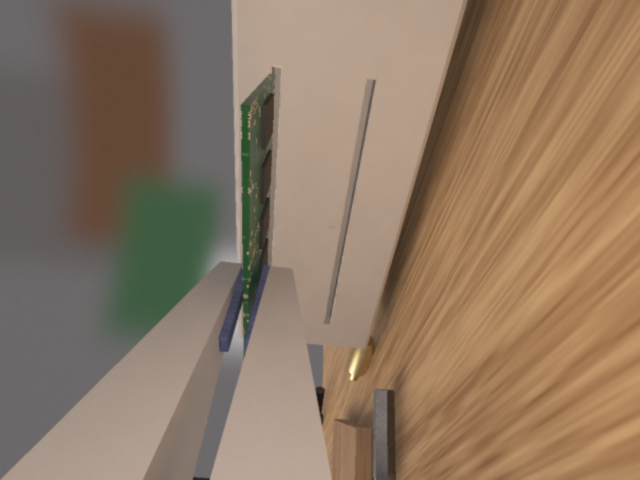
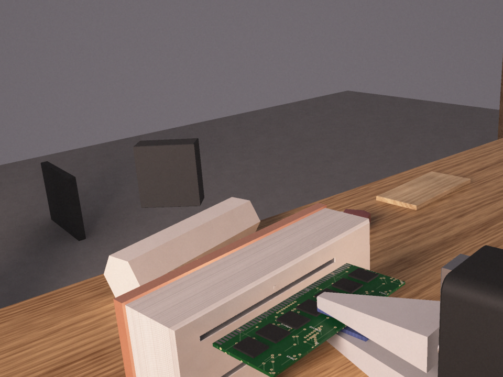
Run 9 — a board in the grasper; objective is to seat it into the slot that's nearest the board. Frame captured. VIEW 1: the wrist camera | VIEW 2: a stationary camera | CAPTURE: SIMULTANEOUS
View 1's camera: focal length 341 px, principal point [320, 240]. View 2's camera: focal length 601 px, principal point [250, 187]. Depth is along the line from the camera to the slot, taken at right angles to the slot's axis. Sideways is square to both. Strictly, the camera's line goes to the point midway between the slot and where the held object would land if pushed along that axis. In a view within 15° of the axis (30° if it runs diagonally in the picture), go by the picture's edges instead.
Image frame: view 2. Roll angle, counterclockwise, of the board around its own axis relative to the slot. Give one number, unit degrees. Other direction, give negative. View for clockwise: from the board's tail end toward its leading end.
0
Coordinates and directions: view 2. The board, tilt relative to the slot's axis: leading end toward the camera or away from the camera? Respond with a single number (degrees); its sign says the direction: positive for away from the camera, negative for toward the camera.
0
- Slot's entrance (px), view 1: [270, 221]
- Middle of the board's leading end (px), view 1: [266, 233]
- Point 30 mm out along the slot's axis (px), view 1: [255, 274]
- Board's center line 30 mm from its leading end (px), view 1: [250, 293]
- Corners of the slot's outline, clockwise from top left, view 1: [271, 73], [280, 74], [268, 316], [263, 316]
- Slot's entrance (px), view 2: [275, 295]
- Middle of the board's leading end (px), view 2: [286, 300]
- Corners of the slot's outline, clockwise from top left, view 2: [203, 335], [332, 259], [333, 263], [203, 339]
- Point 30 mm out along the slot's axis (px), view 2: [322, 313]
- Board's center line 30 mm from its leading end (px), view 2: [335, 319]
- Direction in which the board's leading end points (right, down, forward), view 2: [-0.71, -0.18, 0.68]
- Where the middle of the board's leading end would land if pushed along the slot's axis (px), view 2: [274, 295]
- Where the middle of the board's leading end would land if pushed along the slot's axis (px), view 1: [270, 221]
